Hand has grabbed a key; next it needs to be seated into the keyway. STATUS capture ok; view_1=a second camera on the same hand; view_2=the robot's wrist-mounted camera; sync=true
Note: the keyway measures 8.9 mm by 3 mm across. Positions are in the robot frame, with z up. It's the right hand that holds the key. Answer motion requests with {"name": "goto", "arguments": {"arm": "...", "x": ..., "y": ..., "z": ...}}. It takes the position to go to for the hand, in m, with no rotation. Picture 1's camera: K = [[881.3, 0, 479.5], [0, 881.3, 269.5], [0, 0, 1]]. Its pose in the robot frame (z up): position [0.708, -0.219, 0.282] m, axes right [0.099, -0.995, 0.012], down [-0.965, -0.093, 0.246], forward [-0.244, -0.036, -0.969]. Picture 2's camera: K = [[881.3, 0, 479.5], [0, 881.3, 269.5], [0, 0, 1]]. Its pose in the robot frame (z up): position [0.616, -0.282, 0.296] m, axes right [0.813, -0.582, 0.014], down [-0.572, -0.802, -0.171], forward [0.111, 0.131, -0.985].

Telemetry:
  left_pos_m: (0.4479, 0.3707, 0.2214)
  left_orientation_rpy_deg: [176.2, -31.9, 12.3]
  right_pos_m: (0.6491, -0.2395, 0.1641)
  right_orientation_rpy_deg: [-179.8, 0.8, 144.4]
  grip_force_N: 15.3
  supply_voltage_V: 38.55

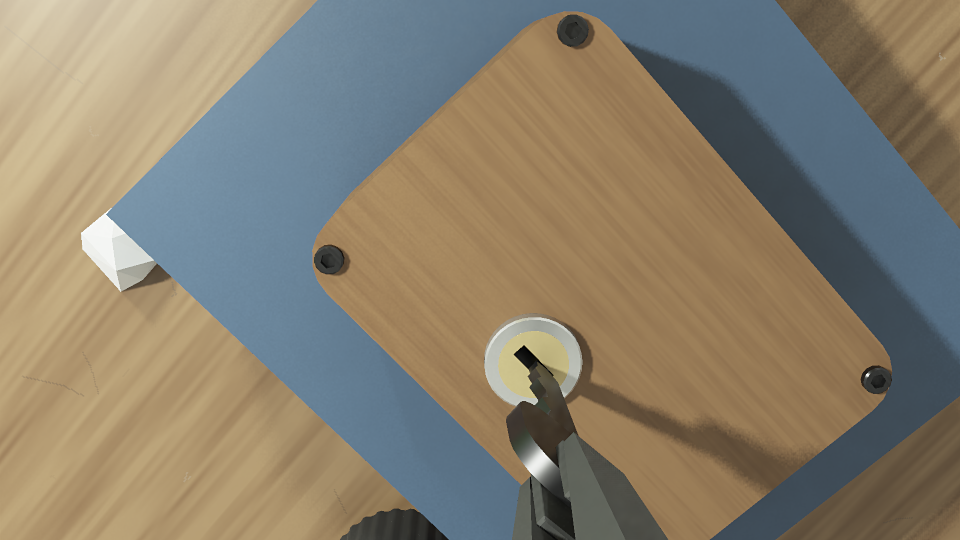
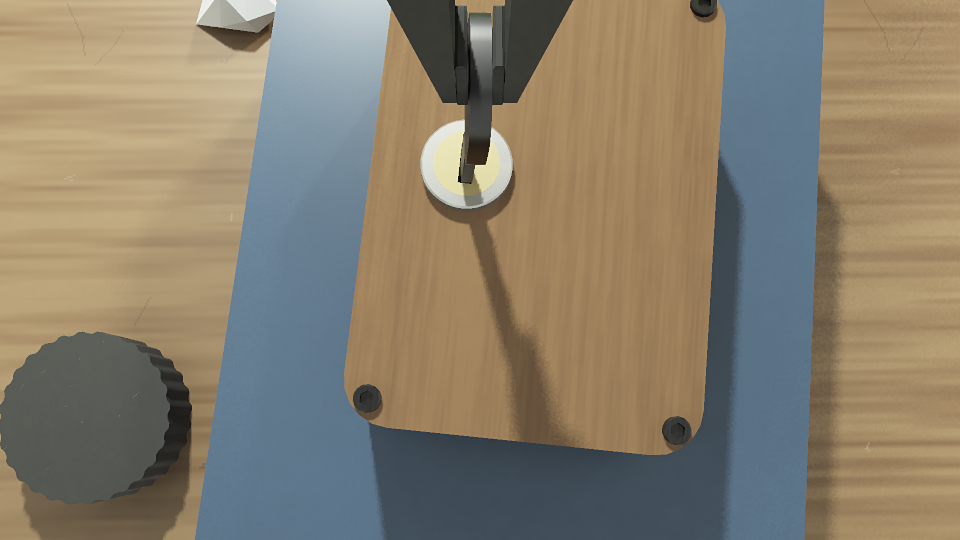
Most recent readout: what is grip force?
15.3 N

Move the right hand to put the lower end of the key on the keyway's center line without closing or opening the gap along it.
{"name": "goto", "arguments": {"arm": "right", "x": 0.6498, "y": -0.2388, "z": 0.1641}}
